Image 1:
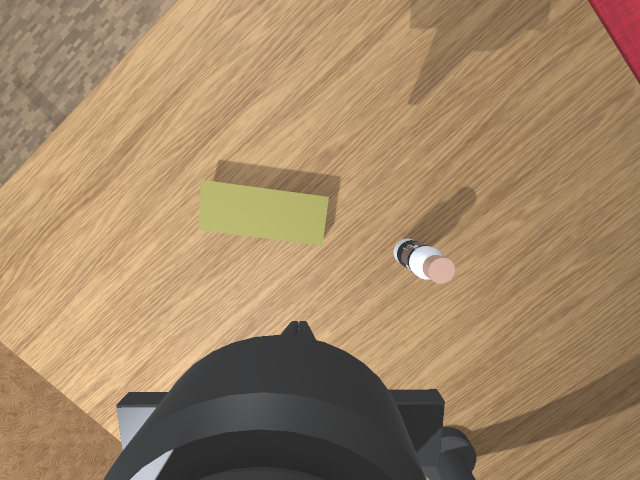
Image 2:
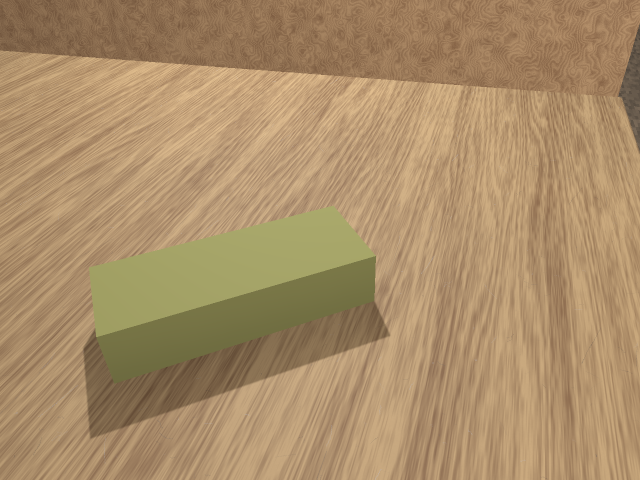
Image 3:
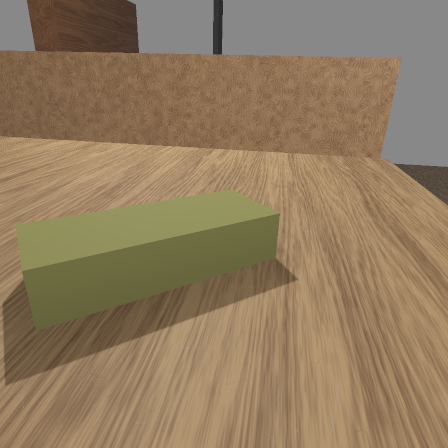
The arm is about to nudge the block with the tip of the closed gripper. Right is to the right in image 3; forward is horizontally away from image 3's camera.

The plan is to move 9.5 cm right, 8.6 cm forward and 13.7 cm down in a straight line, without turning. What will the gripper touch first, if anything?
Nothing
